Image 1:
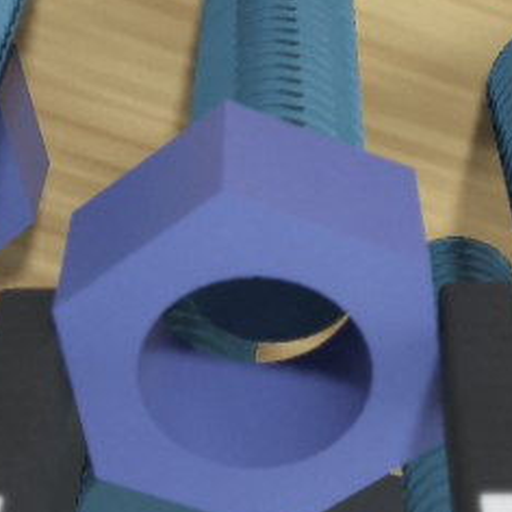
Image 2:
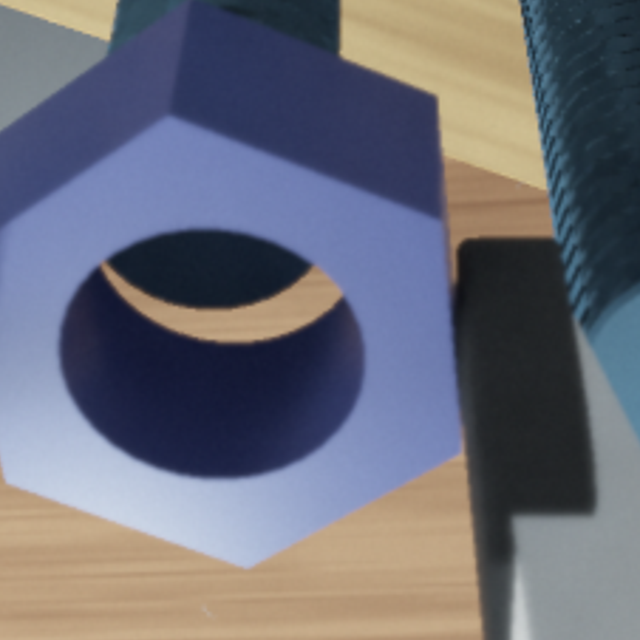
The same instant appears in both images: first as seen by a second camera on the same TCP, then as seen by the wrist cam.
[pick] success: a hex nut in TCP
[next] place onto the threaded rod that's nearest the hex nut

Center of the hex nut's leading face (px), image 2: (228, 226)
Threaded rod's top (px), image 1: (272, 264)

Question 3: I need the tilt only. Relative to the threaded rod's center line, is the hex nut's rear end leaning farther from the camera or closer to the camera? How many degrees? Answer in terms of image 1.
0.0 degrees
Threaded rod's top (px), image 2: (207, 207)
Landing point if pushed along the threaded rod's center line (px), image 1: (255, 262)
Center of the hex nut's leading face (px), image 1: (255, 274)
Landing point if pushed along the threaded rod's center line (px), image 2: (229, 210)
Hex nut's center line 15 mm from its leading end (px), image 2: (215, 322)
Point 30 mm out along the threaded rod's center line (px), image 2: (185, 408)

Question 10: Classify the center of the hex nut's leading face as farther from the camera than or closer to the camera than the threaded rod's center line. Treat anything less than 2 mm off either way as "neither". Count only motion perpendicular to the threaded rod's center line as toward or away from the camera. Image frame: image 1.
neither

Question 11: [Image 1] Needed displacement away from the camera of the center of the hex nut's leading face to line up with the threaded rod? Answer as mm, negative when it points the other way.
+0.3

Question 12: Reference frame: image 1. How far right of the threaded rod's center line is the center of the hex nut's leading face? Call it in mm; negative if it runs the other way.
-2.0

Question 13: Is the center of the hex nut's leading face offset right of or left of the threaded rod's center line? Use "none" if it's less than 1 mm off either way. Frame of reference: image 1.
Left
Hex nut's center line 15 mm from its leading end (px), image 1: (254, 347)

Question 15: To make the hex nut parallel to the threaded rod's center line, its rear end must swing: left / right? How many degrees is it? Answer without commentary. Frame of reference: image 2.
1.1 degrees right
